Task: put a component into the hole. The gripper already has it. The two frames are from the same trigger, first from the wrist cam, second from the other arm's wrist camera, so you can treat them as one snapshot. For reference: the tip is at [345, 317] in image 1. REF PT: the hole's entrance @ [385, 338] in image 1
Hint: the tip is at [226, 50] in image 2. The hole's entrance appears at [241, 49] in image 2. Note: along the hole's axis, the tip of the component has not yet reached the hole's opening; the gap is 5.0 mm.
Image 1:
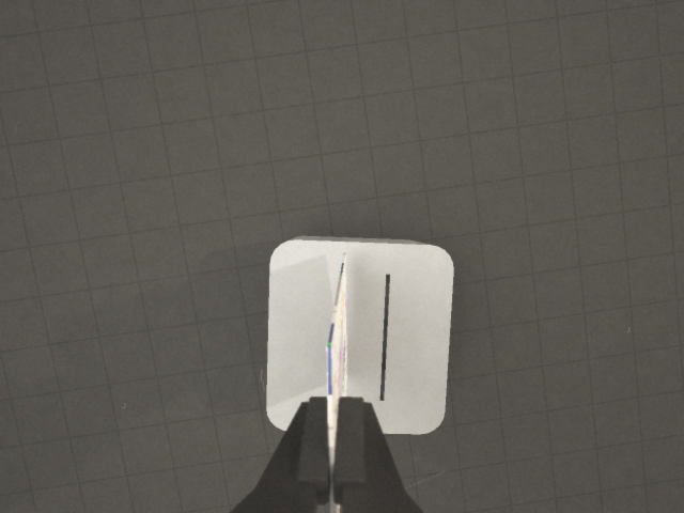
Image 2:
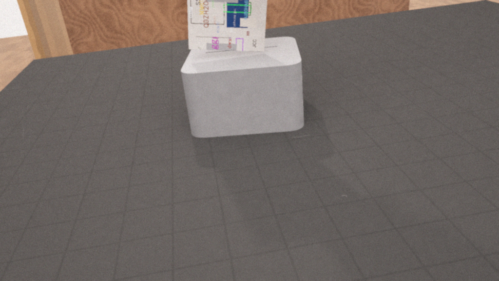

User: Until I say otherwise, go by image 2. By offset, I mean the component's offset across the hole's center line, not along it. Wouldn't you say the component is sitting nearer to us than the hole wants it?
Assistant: Yes
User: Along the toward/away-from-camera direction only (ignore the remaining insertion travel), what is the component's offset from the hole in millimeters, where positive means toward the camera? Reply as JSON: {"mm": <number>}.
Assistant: {"mm": 16.6}
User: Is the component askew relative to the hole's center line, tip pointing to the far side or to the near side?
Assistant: far side
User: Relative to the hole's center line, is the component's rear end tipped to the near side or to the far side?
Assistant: near side
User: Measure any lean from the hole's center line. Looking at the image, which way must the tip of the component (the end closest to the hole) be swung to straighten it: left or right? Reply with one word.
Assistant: right
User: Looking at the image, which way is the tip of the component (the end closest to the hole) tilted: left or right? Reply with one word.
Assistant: left
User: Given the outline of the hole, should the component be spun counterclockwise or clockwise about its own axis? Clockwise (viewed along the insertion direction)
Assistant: clockwise
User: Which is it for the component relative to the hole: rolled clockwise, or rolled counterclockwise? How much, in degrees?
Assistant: counterclockwise, 3°
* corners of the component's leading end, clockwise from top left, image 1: [343, 256], [345, 256], [347, 374], [344, 374]
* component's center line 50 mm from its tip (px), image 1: [339, 379]
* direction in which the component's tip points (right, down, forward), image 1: [0.04, -0.22, 0.97]
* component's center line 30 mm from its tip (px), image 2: [227, 8]
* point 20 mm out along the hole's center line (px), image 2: [238, 22]
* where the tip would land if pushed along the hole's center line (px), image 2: [227, 57]
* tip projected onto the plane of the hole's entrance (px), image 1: [344, 314]
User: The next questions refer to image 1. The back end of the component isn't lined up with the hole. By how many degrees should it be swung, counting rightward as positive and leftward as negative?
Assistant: +6°
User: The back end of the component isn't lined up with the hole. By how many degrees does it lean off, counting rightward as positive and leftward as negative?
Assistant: -6°
